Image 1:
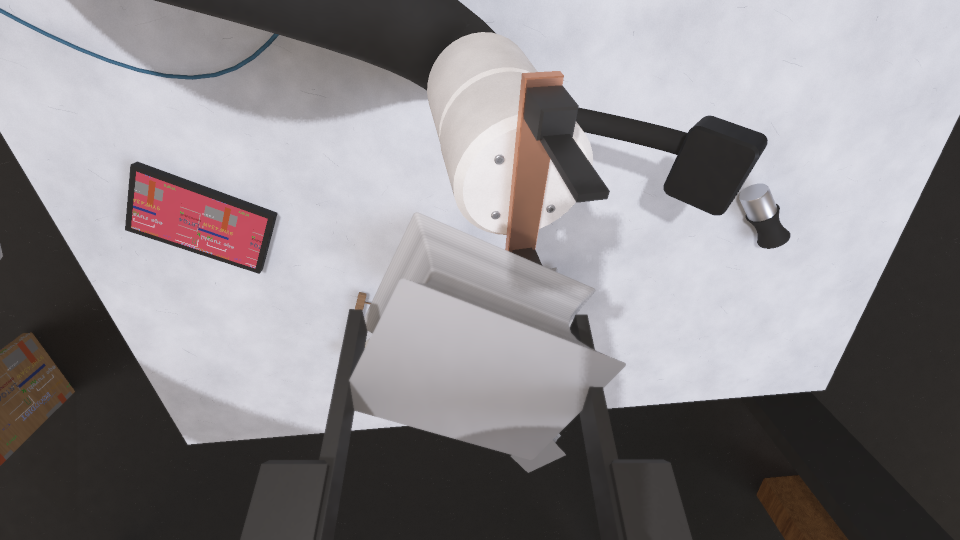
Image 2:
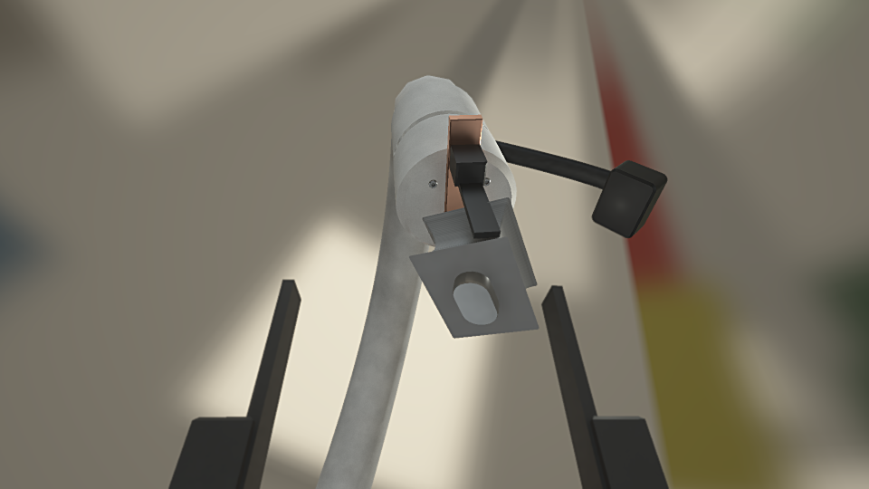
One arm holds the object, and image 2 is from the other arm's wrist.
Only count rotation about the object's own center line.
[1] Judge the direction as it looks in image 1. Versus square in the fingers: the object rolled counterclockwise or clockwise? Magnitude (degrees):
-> Clockwise, 23 deg
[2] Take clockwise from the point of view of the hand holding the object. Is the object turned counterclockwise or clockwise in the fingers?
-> Clockwise
